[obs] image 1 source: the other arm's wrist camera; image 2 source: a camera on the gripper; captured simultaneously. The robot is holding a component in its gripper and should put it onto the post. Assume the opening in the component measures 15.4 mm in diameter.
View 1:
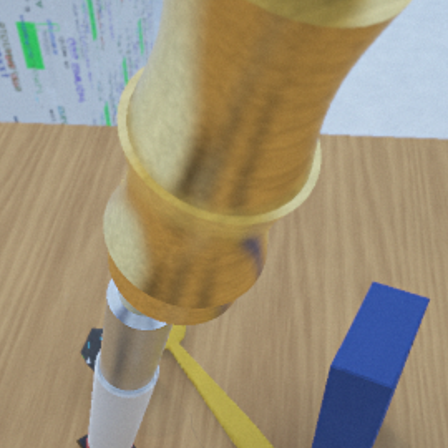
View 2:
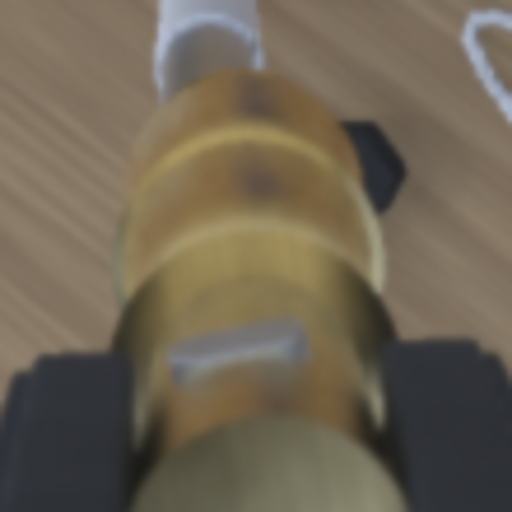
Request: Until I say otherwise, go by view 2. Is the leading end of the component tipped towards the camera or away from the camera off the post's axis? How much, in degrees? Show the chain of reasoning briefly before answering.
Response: If it were straight, the component would be seen about 19° from end-on
It's seen about 17° from end-on
Its rear end leans 19 - 17 = 2° towards the camera, so its leading end points away from the camera
So: 2° away
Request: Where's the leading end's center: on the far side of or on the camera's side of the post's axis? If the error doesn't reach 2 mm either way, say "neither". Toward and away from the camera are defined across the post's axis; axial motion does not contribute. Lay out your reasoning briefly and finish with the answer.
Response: View 2: leading end at [240, 170], post at [211, 154]
View 1: leading end at [177, 263], post at [145, 291]
Let g be the gap along the axis, d the offset away from view 2's camera, and s the offset to the right in view 2
s ≈ 3.6 mm
In view 2 it looks 1.9 mm out along the axis: 0.31 g + 0.95 d - 0.03 s = 1.9
In view 1 it looks 6.2 mm out along the axis: 0.49 g - 0.52 d - 0.7 s = 6.2
Solving: g = 14.9 mm, d = -2.7 mm
So: Camera's side
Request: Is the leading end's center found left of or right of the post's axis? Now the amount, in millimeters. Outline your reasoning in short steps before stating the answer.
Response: Leading end at [240, 170], post at [211, 154]
Gap along the axis ≈ 14.9 mm
Pushed straight on, it lands at [238, 131]
Its miss has a component of 28.0 px right
Scale that way ≈ 7.76 px/mm
Offset = 28.0 / 7.76 = 3.6 mm
So: 3.6 mm right
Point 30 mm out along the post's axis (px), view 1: [167, 197]
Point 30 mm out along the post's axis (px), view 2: [212, 242]
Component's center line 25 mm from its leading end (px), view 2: [246, 243]
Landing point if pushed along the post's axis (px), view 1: [165, 302]
